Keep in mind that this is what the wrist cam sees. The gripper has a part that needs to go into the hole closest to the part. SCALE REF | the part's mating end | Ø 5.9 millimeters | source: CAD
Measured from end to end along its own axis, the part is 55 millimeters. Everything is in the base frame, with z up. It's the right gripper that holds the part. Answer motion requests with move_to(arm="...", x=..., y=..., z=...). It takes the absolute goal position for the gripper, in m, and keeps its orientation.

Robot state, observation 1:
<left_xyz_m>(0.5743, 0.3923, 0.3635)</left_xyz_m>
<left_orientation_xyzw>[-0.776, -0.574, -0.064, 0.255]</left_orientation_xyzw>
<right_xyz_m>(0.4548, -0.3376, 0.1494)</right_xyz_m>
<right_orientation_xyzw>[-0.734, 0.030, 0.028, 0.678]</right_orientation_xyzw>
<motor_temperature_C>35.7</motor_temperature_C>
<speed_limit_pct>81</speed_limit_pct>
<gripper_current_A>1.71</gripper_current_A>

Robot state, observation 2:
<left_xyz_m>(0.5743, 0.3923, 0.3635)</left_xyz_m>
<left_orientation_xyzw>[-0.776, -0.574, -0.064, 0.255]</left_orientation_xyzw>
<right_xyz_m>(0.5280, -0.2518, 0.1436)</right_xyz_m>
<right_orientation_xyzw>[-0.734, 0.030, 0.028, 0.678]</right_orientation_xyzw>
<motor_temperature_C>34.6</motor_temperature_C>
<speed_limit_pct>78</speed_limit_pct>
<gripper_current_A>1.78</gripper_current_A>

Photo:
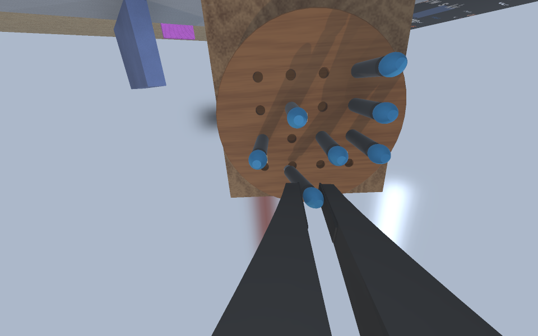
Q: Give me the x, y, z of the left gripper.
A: (0.5743, 0.3923, 0.3635)
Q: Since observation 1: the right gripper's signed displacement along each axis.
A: (0.0732, 0.0858, -0.0058)
